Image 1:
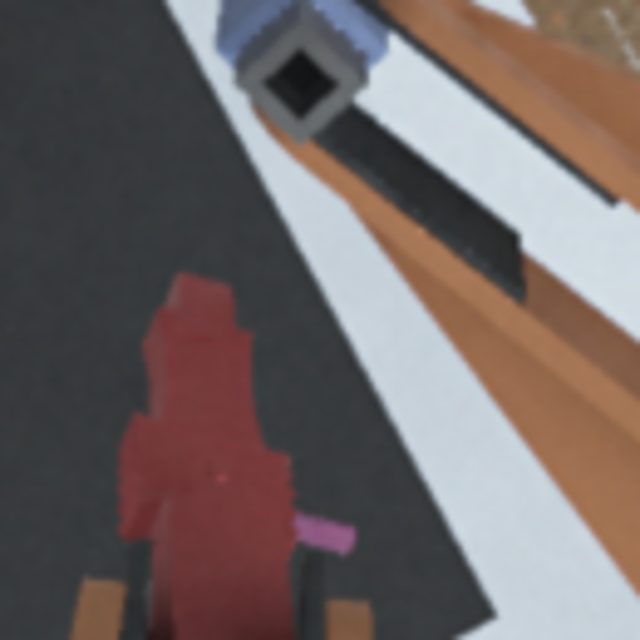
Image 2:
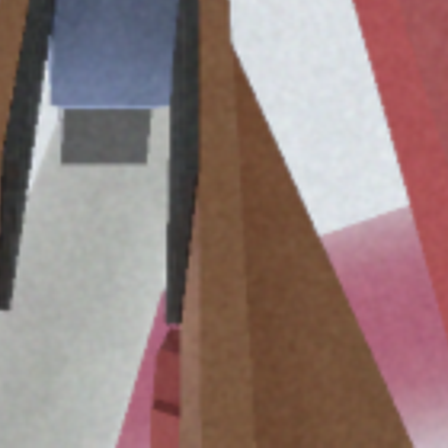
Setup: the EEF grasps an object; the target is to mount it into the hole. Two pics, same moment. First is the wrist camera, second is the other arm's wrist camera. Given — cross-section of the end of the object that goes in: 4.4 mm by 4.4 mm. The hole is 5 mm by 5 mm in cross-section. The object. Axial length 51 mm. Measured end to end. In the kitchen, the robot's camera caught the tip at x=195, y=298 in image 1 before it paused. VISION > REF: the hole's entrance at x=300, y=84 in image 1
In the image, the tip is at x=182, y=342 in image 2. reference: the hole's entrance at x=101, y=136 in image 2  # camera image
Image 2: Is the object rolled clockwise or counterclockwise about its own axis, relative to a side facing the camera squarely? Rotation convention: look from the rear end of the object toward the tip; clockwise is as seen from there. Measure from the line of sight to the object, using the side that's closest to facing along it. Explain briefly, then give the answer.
Across its tip, its midline runs from x=165, y=337 to x=198, y=347
Square to the camera, that would run from x=165, y=340 to x=199, y=344
So it's rolled about 15° counterclockwise
So: counterclockwise
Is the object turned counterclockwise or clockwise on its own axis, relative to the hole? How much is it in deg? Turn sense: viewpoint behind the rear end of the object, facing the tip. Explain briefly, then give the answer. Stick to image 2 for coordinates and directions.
Across its tip, its midline runs from x=165, y=337 to x=198, y=347
Matched to the hole, that would run from x=165, y=342 to x=199, y=342
So it's rolled about 25° counterclockwise
So: counterclockwise, 25 deg
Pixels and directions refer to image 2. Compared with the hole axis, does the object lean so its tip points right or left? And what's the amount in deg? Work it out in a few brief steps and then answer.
Tip at x=182, y=342
10 mm back along its center line: x=175, y=423
If it were straight, that would be at x=174, y=414
The difference has a component of 1.3 px right
At about 9.16 px/mm, that's 1.3 / 9.16 = 0.1 mm
Its rear end leans asin(0.1 / 10) = 1° that way, so its tip points left
So: left, 1 deg
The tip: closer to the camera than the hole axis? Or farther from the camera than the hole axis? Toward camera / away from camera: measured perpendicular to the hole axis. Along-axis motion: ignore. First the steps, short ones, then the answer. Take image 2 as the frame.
Image 2: tip at x=182, y=342, hole at x=101, y=136
Image 1: tip at x=195, y=298, hole at x=300, y=84
Let g be the gap along the axis, d the offset away from image 2's camera, and s the offset to the right in image 2
s ≈ 10.3 mm
In image 2 it looks 20.1 mm out along the axis: 0.78 g - 0.62 d + 0.03 s = 20.1
In image 1 it looks -7.7 mm across the axis (right is positive): -0.82 d - 0.58 s = -7.7
Solving: g = 27.0 mm, d = 2.1 mm
So: farther
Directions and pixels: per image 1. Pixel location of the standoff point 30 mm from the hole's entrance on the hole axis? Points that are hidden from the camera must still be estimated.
x=296, y=235
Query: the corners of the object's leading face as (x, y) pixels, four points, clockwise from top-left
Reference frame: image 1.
x=180, y=272, x=225, y=285, x=209, y=323, x=165, y=310
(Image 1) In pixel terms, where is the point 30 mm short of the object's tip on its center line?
x=209, y=545
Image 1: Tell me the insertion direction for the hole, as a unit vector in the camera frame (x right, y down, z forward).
[0.06, -0.34, 0.94]
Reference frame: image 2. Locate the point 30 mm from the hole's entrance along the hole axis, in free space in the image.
x=83, y=370
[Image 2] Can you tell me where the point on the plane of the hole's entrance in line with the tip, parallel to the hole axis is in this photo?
x=203, y=132
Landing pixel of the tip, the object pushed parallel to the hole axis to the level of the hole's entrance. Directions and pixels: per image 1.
x=212, y=155
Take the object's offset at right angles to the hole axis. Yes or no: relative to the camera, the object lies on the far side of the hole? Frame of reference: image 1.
Yes
